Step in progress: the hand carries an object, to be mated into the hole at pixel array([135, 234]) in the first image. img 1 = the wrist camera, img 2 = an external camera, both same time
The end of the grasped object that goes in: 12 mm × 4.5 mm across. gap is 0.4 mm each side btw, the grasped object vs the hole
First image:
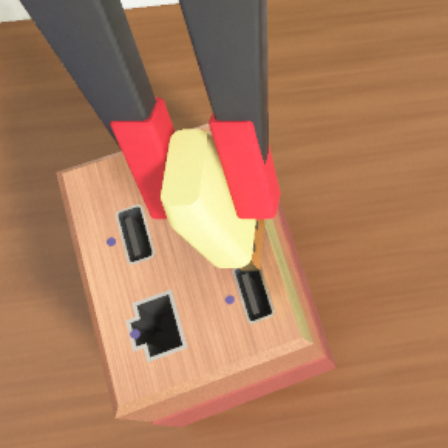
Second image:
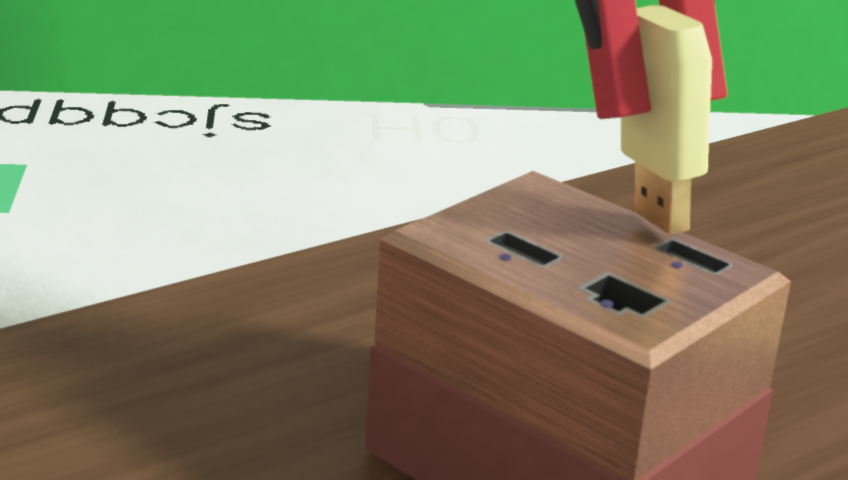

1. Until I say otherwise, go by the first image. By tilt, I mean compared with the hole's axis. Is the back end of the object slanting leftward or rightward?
It slants leftward.

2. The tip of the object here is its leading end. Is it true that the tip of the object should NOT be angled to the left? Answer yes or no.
no

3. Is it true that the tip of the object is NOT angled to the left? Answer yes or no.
yes

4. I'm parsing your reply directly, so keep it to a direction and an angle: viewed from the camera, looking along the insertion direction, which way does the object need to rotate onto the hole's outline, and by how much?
counterclockwise 21°

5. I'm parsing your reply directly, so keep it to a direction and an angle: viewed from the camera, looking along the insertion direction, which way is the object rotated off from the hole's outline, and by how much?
clockwise 21°

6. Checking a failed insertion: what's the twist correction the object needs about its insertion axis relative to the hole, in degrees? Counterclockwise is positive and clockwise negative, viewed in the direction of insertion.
21°

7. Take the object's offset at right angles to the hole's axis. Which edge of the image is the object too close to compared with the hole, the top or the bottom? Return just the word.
bottom

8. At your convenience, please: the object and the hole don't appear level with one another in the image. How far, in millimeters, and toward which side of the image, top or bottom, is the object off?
Toward the bottom, 3.1 mm

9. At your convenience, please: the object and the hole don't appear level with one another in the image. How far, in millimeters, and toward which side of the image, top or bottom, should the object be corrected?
Toward the top, 3.1 mm

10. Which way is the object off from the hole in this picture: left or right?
right

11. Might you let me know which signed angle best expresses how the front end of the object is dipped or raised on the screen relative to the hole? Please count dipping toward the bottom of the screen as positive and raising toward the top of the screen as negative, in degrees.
+4°
